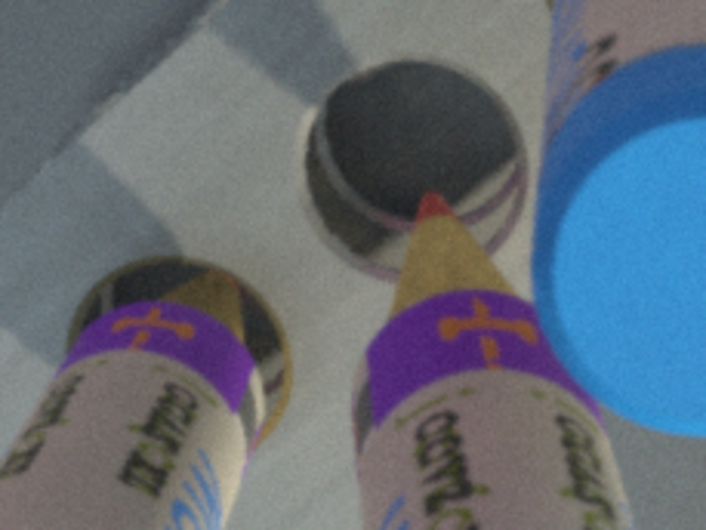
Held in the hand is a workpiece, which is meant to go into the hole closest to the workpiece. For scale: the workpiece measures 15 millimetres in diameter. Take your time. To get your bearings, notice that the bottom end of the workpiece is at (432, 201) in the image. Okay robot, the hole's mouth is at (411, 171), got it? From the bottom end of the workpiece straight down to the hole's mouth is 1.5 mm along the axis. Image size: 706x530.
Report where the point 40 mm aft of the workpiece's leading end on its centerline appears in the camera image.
(481, 452)
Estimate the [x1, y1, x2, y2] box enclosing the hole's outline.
[303, 62, 518, 276]
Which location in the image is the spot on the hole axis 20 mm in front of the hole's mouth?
(389, 246)
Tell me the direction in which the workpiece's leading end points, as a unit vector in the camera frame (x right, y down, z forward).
[-0.13, -0.54, 0.83]
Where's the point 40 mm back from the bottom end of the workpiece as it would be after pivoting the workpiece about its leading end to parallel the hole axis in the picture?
(388, 380)
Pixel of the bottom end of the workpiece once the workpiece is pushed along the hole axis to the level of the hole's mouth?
(433, 196)
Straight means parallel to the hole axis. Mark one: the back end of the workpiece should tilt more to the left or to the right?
left
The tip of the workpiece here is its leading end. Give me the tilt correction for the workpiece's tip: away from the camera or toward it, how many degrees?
Away from the camera, 4°
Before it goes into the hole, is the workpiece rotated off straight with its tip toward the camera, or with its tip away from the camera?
It's rotated with its tip toward the camera.
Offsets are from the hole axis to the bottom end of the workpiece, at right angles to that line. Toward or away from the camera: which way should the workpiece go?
Toward the camera
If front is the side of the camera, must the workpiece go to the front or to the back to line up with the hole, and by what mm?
To the front, 1.3 mm.
